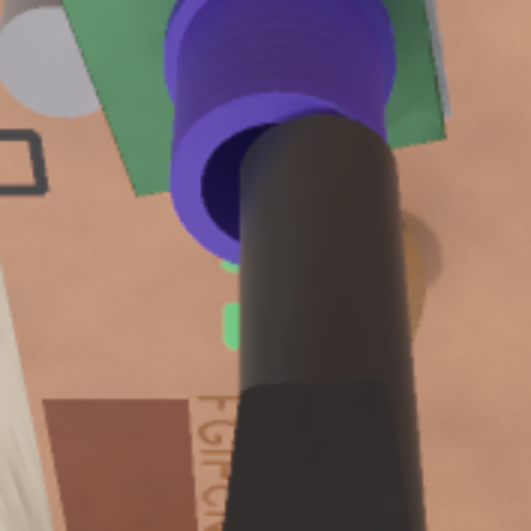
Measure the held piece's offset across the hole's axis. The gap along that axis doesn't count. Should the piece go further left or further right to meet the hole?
left
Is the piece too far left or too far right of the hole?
right
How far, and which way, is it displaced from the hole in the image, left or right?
5.0 mm right
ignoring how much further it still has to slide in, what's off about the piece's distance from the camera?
it's too close
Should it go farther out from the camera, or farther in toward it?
Farther out from the camera, 2.1 mm.
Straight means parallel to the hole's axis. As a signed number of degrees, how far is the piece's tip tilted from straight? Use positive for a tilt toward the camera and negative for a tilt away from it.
+3°
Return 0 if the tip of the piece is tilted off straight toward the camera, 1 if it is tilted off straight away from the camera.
0
